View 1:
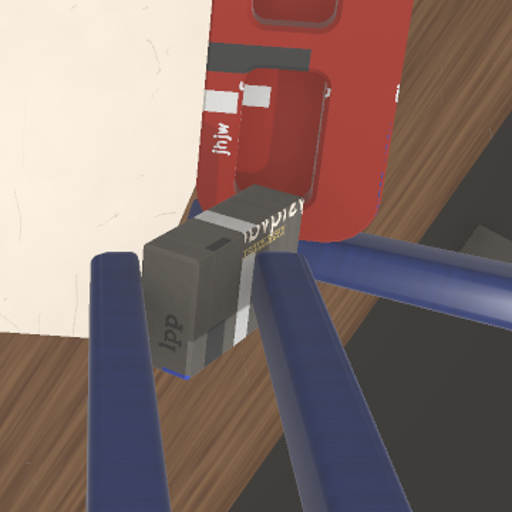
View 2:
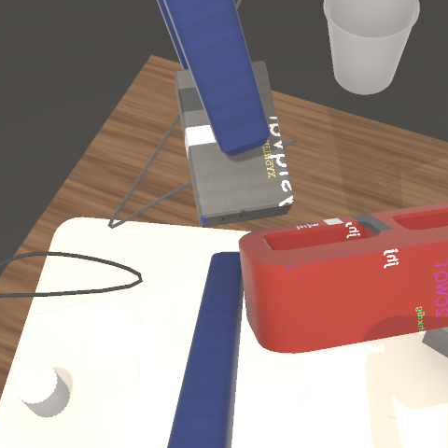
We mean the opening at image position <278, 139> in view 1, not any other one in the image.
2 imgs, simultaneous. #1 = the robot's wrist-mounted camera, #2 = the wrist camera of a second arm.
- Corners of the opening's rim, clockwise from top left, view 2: [263, 235], [362, 221], [382, 234], [275, 250]
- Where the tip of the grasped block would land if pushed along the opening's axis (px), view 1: [273, 229]
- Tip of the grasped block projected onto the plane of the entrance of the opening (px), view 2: [250, 246]
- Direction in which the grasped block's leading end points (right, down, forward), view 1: [0.62, -0.32, 0.72]
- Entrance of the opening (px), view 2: [321, 235]
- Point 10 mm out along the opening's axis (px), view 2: [317, 183]
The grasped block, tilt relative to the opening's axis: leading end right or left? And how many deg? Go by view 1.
Right, 27 deg
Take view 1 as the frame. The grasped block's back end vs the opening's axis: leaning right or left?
Left
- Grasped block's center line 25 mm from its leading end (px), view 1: [179, 304]
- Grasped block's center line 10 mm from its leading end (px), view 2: [236, 164]
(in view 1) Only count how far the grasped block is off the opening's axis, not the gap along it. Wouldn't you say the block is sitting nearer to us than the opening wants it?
No
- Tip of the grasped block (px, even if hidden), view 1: [272, 244]
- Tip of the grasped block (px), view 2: [246, 216]
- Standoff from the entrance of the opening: 5.8 mm
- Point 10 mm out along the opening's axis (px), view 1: [278, 161]
